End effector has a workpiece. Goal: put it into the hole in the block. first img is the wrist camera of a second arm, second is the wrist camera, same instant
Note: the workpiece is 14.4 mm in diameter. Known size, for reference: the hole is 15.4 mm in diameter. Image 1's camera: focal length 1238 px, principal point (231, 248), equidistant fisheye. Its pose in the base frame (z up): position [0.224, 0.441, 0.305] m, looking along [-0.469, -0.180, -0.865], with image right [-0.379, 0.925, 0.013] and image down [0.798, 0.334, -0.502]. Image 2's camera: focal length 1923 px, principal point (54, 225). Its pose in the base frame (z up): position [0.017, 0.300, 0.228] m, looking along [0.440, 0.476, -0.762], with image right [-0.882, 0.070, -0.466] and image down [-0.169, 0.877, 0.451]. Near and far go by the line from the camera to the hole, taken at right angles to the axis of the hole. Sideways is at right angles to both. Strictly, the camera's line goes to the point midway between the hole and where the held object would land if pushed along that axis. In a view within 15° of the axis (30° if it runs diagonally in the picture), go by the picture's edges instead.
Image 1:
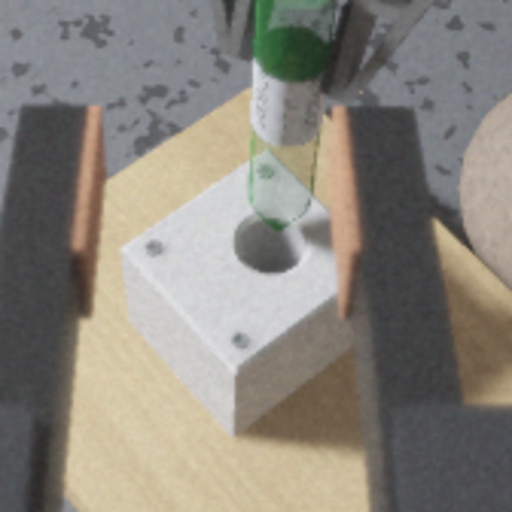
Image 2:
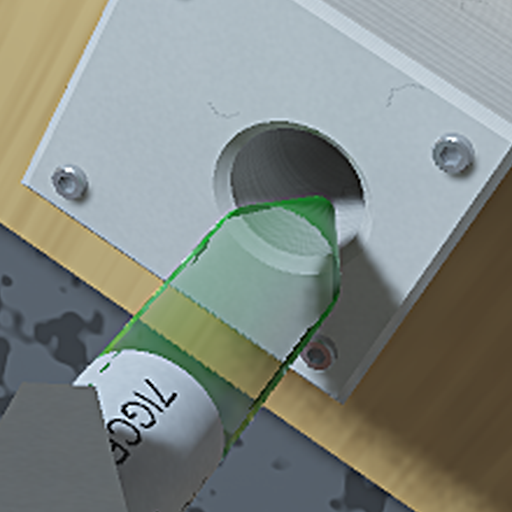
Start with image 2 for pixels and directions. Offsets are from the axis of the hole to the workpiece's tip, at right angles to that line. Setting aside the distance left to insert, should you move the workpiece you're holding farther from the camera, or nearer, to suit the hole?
Farther
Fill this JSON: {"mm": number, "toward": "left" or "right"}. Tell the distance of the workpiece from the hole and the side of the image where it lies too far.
{"mm": 3, "toward": "right"}
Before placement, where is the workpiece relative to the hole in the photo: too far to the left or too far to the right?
It's too far to the right.
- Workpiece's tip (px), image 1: (277, 224)
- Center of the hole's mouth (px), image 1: (272, 242)
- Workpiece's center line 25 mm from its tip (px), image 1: (283, 164)
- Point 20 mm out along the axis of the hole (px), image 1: (276, 196)
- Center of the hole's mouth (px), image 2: (291, 199)
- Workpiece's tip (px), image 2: (319, 211)
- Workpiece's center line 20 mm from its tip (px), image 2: (245, 302)
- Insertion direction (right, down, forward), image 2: [0.47, -0.45, 0.76]
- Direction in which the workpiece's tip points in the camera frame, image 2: [0.47, -0.45, 0.76]
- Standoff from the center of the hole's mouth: 2 mm
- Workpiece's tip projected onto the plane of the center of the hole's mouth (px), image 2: (326, 203)
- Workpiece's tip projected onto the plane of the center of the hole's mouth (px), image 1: (277, 229)
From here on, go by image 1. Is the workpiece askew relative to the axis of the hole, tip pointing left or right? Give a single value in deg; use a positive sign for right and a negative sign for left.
0
